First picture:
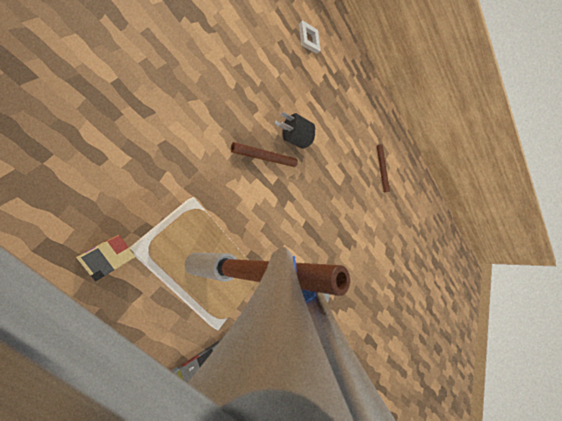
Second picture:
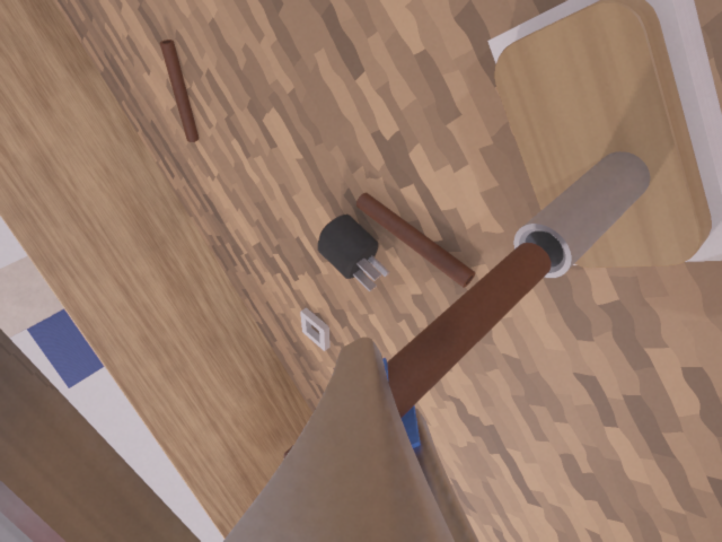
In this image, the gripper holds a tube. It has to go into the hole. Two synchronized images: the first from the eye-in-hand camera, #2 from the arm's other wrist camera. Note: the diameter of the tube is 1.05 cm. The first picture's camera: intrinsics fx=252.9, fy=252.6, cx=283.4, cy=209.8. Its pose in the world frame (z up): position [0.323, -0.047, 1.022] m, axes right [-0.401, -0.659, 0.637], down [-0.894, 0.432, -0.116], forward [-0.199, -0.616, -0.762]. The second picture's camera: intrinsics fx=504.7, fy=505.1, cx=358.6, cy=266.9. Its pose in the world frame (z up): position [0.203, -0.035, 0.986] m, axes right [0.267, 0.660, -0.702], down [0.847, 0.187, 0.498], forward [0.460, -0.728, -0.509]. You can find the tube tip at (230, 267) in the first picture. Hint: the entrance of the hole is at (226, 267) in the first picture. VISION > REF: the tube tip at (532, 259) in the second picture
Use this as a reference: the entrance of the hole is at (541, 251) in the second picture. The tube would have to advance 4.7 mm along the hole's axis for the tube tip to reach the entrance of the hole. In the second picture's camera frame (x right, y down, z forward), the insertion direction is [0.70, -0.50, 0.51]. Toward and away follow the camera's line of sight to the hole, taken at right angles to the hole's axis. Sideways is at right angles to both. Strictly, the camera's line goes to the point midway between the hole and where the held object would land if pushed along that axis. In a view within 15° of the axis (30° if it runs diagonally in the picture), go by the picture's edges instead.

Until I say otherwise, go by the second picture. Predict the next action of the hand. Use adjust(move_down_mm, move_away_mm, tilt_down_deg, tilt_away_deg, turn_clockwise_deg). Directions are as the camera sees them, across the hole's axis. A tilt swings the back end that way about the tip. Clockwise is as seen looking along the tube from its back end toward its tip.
adjust(0.0, 0.1, 0, 0, 0)
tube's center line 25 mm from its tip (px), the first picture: (253, 270)
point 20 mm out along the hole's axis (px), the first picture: (243, 269)
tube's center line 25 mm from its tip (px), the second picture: (478, 310)
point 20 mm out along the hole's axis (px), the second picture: (500, 289)
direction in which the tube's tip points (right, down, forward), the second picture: [0.70, -0.50, 0.51]
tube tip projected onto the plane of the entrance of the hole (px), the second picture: (541, 251)
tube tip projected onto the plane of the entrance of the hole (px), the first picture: (226, 267)
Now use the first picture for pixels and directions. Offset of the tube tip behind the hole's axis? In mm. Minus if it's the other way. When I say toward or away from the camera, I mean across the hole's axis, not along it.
0
